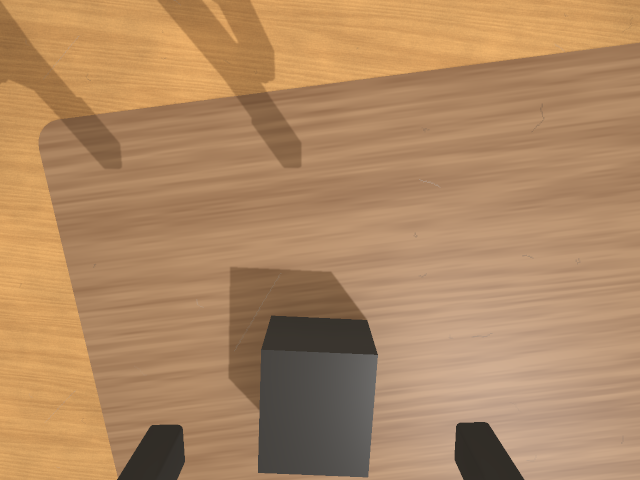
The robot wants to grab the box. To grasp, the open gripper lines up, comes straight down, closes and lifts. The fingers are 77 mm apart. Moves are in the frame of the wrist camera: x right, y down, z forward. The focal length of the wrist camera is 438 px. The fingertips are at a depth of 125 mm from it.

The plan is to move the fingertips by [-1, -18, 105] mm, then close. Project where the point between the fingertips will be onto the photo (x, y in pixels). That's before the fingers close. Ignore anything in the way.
[318, 315]

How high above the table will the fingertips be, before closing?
14 mm

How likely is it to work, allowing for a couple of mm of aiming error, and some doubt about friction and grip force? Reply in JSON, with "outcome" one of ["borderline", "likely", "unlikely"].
{"outcome": "unlikely"}

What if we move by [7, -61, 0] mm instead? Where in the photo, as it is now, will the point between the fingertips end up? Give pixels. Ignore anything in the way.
[343, 227]

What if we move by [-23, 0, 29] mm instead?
[255, 405]

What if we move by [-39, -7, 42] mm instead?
[216, 373]

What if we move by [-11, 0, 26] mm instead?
[288, 407]
